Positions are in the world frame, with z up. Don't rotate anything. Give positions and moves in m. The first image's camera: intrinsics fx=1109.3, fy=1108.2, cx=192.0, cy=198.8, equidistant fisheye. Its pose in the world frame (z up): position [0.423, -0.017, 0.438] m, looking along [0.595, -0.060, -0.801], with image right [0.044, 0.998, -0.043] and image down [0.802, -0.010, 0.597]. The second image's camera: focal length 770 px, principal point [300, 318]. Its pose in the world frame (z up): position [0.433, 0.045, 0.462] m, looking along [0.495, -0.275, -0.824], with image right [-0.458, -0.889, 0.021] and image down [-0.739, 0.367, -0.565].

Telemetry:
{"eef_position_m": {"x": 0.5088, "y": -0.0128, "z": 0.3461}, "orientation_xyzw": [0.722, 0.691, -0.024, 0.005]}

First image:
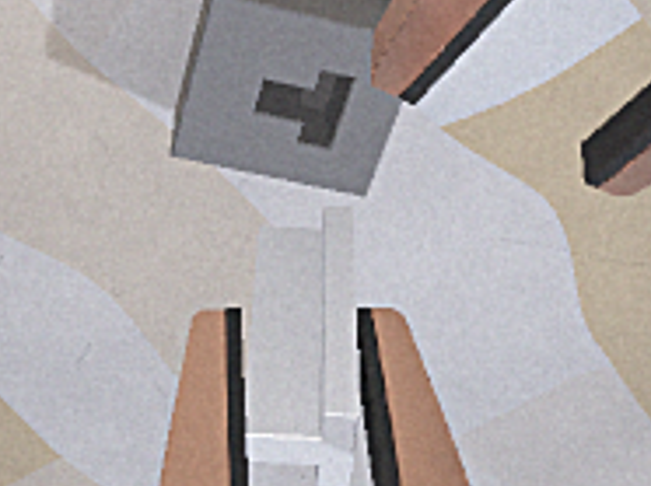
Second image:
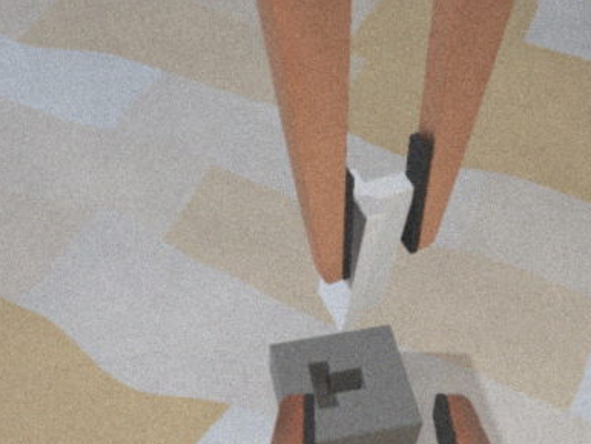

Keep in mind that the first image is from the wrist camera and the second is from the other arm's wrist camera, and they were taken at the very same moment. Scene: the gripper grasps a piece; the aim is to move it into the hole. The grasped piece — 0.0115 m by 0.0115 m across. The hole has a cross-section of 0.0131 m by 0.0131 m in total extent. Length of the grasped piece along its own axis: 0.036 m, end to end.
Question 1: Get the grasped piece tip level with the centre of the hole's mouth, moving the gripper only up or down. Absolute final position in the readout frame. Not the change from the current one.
{"x": 0.5088, "y": -0.0128, "z": 0.3129}

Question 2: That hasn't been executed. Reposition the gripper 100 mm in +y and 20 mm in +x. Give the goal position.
{"x": 0.5288, "y": 0.0872, "z": 0.3461}
